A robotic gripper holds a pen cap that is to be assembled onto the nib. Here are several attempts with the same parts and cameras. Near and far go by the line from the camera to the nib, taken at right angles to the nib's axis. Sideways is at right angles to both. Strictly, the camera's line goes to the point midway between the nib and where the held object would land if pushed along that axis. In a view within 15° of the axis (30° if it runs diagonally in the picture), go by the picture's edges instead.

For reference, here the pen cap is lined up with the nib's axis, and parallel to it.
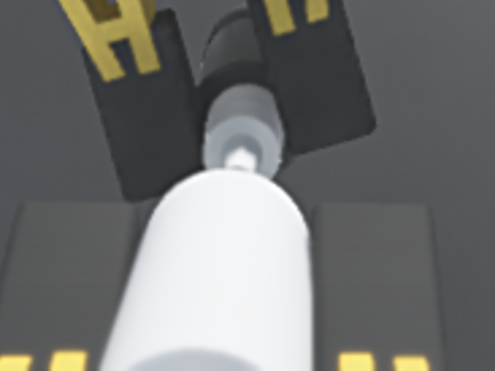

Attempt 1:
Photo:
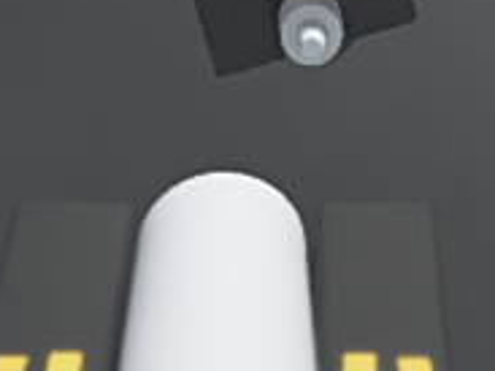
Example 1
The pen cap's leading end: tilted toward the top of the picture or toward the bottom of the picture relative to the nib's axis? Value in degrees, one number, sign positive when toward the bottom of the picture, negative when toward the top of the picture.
-12
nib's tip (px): [311, 48]

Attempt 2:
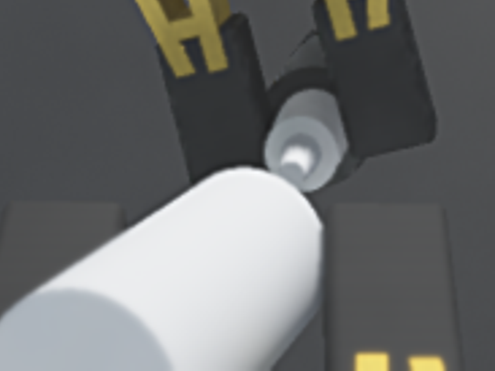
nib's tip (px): [291, 173]

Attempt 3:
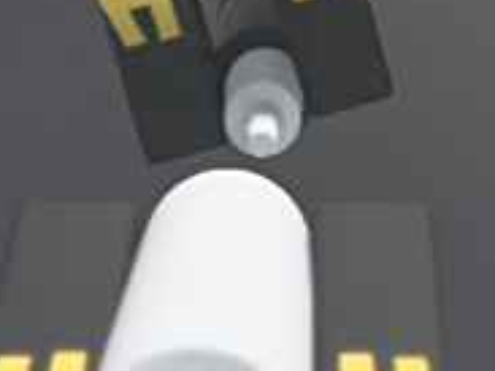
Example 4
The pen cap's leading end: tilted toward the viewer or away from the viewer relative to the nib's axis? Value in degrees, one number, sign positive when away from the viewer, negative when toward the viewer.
3
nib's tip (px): [261, 144]

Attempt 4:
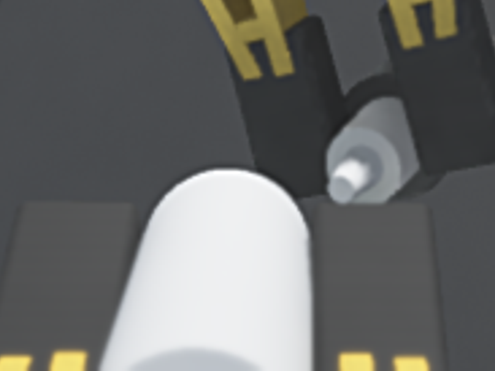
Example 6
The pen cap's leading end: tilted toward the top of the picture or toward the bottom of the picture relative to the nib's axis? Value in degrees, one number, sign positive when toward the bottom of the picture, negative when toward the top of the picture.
-1
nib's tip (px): [341, 189]

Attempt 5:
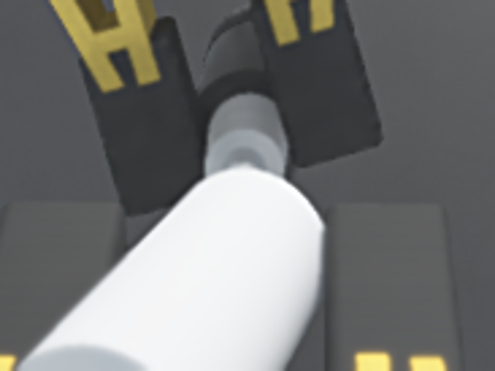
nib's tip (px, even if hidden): [240, 195]

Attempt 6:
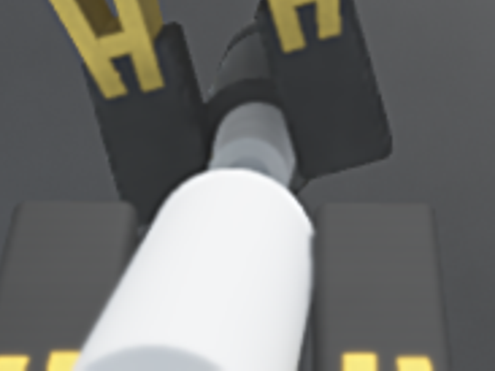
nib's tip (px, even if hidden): [241, 205]

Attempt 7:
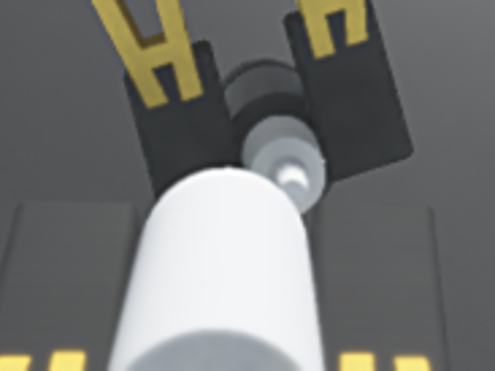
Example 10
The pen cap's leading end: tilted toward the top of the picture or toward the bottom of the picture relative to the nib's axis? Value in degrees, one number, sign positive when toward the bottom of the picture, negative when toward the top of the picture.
-5
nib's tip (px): [292, 192]
